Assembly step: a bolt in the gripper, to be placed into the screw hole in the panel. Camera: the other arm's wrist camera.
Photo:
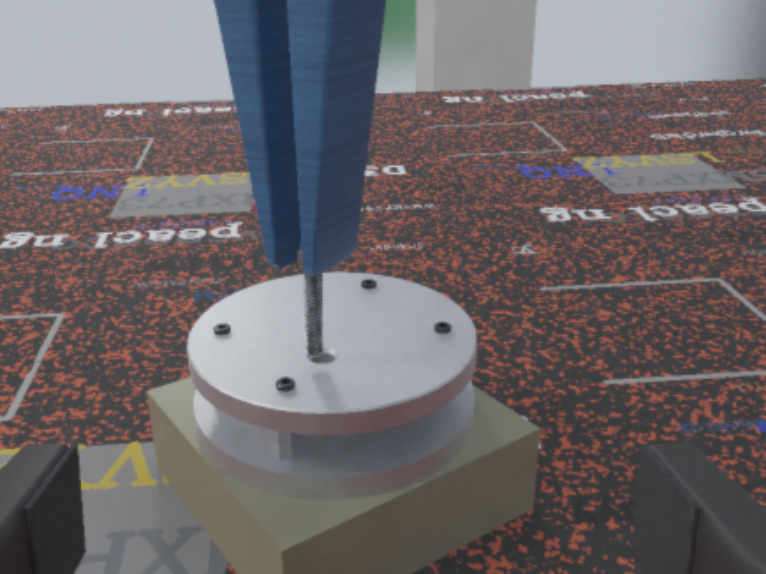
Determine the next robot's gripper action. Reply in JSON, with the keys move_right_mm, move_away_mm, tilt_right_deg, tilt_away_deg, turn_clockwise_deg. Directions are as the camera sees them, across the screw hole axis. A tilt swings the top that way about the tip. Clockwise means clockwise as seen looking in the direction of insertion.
{"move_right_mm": 1.9, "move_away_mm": 2.7, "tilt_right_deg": -2, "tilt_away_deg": 5, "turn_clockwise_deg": 0}

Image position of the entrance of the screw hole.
[322, 355]

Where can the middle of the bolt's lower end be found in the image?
[313, 352]

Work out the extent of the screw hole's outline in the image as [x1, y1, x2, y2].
[310, 349, 335, 362]

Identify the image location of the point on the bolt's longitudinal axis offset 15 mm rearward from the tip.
[313, 291]

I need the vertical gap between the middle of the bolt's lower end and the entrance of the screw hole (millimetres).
2.5 mm

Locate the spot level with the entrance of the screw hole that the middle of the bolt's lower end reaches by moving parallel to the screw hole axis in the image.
[314, 362]

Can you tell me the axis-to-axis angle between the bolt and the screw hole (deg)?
5 degrees
